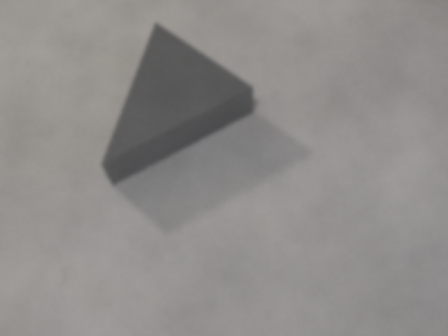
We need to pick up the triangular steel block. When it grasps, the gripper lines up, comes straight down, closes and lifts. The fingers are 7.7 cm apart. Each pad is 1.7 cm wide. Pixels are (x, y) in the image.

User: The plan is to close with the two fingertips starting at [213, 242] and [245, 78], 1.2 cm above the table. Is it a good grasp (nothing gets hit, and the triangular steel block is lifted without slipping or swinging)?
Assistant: No
